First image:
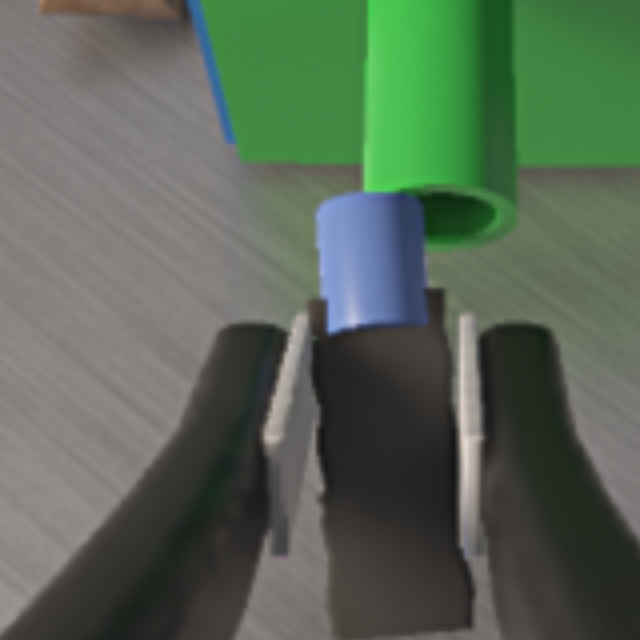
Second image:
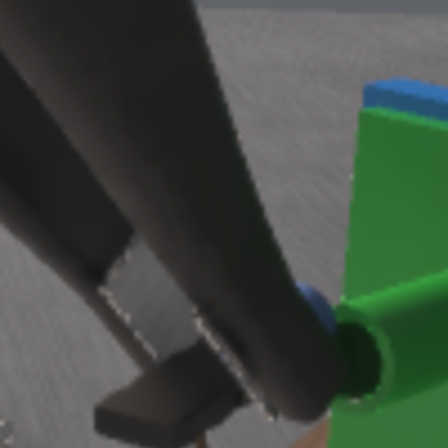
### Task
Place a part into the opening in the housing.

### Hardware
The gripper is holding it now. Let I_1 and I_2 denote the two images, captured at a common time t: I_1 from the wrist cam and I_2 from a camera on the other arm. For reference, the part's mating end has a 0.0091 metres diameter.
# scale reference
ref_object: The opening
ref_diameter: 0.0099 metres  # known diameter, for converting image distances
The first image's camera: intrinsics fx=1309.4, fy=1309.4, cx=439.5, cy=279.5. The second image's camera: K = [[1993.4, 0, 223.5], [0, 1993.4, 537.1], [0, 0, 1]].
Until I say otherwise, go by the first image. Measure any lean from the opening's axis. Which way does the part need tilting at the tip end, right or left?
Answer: Right

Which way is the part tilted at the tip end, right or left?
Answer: Left

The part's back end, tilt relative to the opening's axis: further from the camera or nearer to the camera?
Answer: further

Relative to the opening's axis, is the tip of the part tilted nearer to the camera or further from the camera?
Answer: nearer

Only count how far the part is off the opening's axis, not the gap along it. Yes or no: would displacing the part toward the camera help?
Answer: No

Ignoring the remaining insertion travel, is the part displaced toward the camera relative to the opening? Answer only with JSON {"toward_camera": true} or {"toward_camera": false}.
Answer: {"toward_camera": true}
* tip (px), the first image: (369, 207)
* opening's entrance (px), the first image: (441, 219)
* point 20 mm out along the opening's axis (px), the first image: (441, 437)
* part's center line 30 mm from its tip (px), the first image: (398, 564)
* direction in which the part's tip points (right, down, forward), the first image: [-0.09, -0.97, 0.24]
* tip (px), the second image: (306, 316)
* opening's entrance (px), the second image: (348, 360)
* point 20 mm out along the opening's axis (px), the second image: (244, 396)
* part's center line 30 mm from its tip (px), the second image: (162, 411)
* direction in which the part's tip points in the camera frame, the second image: [0.57, -0.43, 0.69]
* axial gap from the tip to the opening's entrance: 0.9 mm
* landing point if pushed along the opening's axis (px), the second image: (311, 315)
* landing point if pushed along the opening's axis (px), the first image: (369, 197)
